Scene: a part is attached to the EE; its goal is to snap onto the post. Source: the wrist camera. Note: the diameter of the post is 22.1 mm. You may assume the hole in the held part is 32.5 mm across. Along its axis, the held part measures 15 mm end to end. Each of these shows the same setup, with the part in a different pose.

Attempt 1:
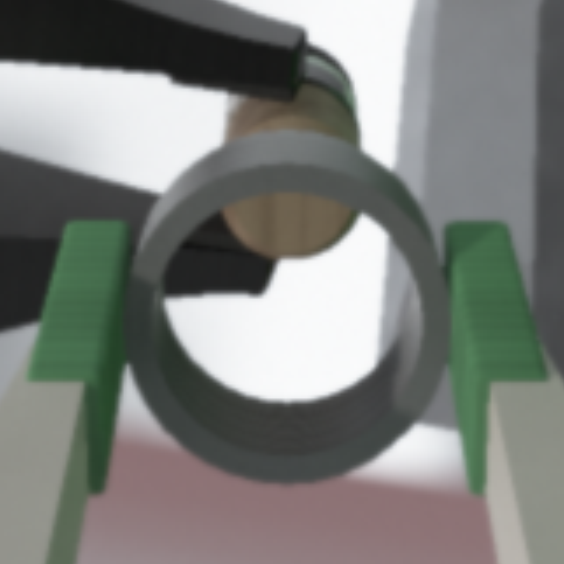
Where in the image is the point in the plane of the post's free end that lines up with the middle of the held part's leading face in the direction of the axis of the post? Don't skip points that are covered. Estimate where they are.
(287, 209)

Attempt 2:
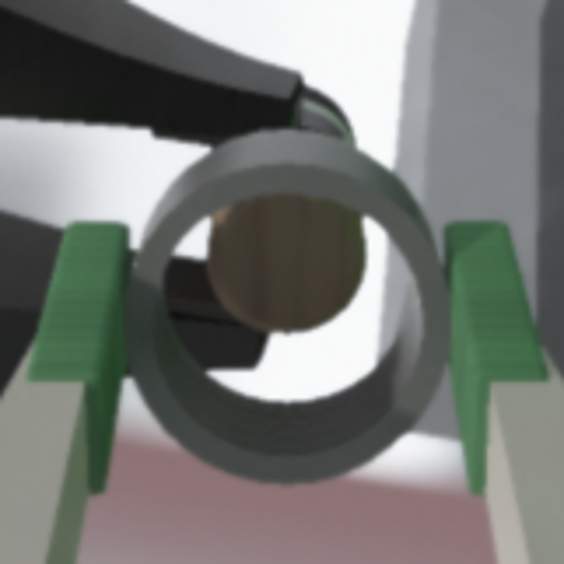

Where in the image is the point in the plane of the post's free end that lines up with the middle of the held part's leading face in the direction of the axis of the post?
(287, 261)

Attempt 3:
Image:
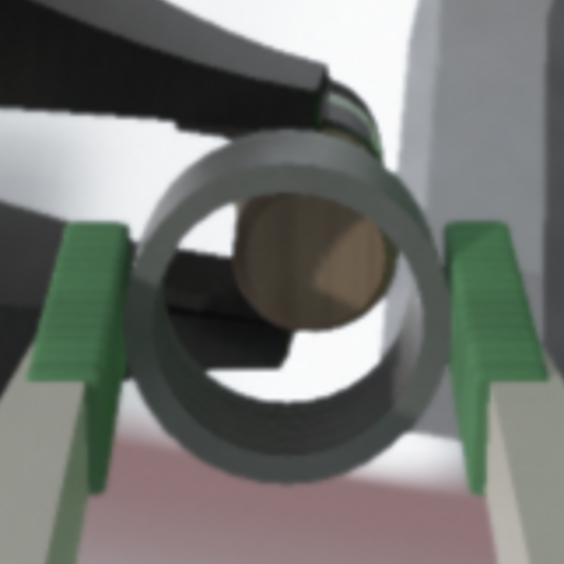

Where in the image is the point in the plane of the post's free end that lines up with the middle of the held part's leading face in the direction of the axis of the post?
(286, 277)

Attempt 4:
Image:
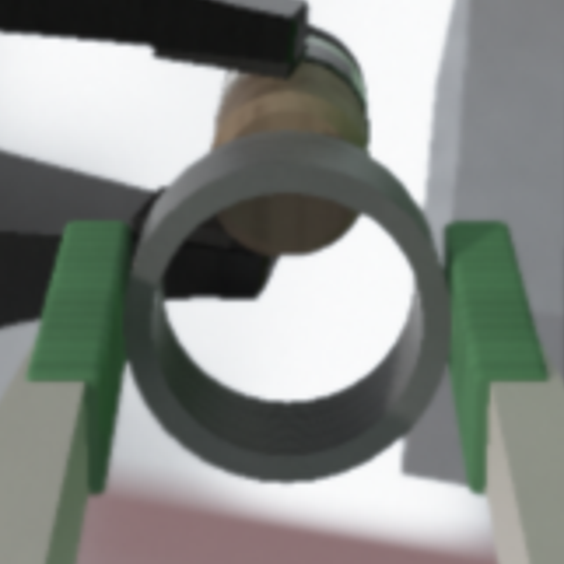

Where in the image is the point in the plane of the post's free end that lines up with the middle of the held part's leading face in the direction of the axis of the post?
(287, 276)

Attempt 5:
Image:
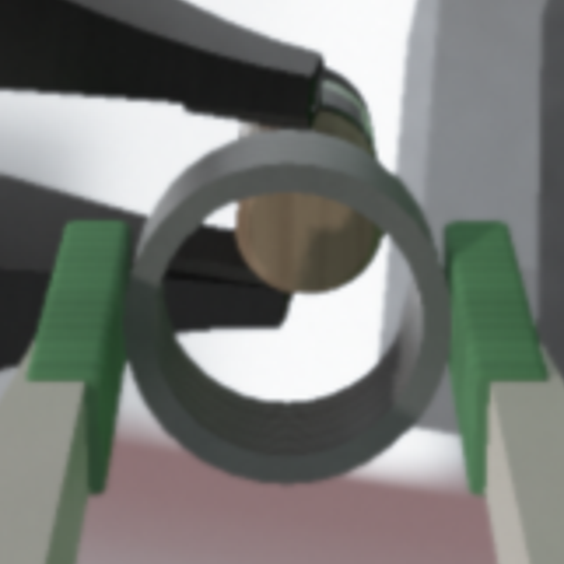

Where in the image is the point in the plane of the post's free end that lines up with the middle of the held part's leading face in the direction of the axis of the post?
(286, 223)

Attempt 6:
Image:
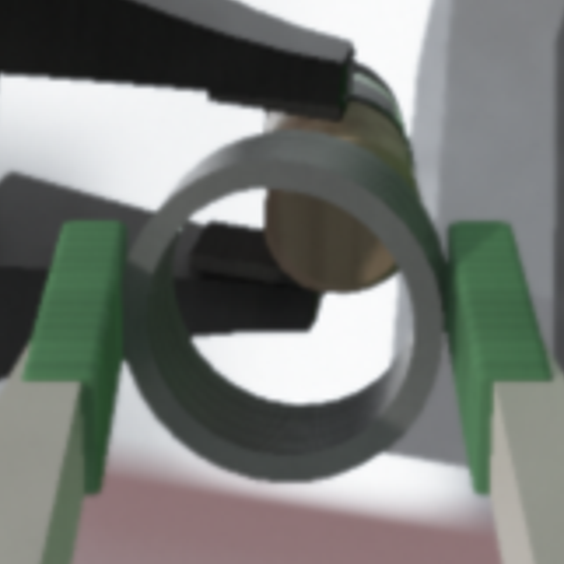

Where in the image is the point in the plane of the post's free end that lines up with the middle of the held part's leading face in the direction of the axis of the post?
(295, 256)

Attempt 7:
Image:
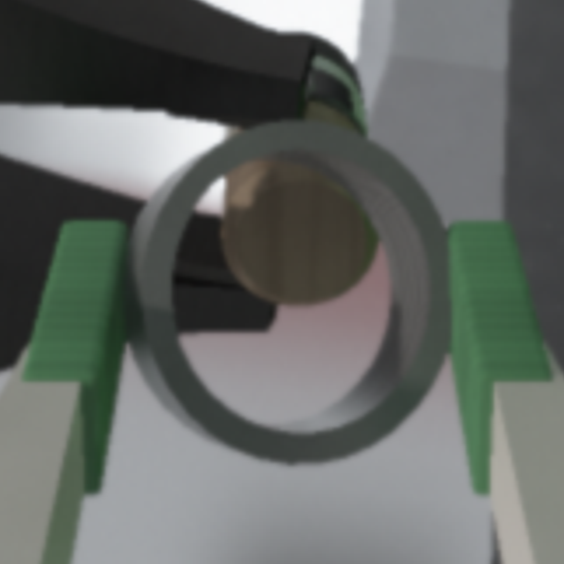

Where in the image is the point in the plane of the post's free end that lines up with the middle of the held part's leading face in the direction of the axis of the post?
(270, 241)

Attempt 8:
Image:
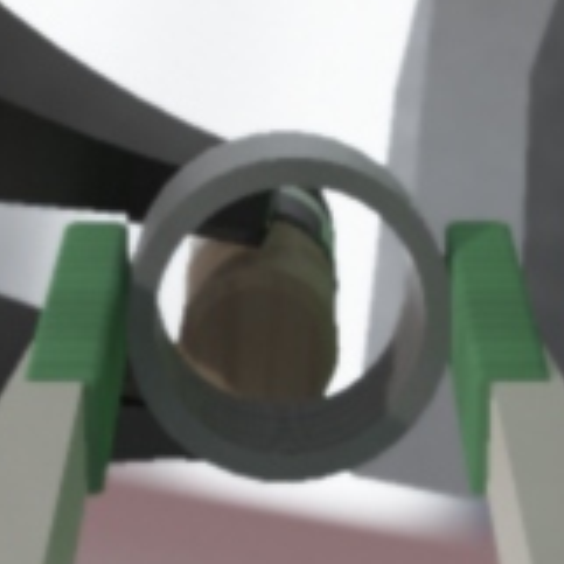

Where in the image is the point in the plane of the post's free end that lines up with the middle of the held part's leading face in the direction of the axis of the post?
(283, 268)
